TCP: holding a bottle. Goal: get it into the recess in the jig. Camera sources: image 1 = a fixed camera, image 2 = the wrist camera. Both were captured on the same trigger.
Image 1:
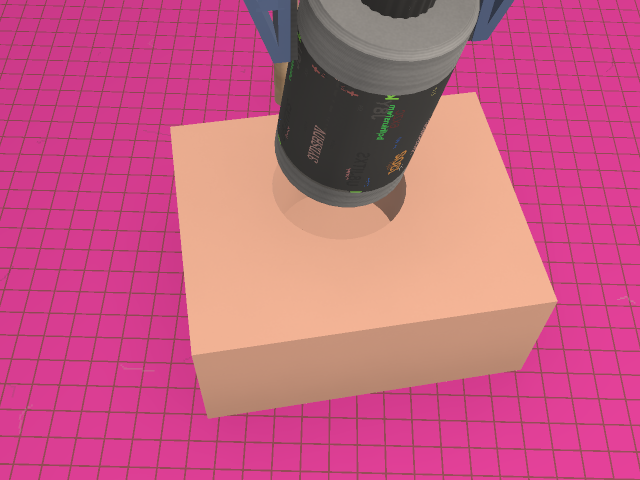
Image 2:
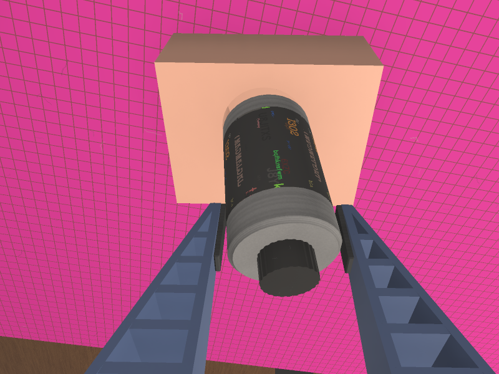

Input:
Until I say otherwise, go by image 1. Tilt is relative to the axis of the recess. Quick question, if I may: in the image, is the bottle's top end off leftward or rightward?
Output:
It is off 8° rightward.
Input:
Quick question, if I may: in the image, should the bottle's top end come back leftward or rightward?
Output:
It should come back 8° leftward.
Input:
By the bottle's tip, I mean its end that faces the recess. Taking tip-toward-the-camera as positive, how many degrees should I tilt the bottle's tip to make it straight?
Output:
8 degrees
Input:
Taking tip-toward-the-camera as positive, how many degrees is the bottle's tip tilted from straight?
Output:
-8 degrees
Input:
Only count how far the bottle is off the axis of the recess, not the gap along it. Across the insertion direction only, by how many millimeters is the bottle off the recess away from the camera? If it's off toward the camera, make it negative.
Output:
+5 mm
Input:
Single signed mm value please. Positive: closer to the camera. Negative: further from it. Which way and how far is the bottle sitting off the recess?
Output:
-5
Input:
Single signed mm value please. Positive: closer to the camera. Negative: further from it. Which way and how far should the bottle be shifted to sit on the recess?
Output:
5
